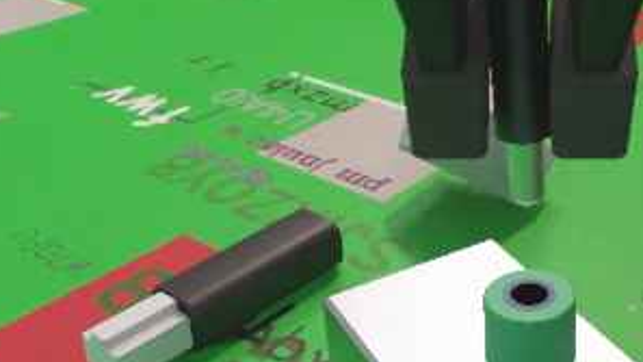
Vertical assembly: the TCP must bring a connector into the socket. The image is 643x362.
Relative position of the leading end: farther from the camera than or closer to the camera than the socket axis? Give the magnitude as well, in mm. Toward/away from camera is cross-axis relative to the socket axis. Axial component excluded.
3.0 mm farther
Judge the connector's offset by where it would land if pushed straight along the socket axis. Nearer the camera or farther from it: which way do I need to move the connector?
Nearer the camera.
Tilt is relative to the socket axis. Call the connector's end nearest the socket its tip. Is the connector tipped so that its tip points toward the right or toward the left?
Its tip points toward the right.
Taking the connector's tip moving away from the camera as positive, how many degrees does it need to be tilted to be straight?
4°
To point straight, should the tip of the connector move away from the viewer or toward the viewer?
away
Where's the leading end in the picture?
(527, 199)
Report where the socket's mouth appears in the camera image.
(529, 294)
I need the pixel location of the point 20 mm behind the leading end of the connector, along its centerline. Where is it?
(521, 76)
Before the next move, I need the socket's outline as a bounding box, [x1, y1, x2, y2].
[510, 283, 548, 305]
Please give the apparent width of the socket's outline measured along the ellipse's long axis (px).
38
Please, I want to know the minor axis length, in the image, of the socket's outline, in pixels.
23
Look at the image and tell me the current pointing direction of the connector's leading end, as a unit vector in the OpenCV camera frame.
[0.05, 0.95, 0.32]
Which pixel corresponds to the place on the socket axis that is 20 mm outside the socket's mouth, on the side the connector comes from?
(528, 181)
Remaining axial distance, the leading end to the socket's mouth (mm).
15.3 mm
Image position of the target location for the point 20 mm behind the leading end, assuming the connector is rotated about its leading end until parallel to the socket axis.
(525, 79)
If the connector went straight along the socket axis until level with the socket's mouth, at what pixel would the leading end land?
(528, 283)
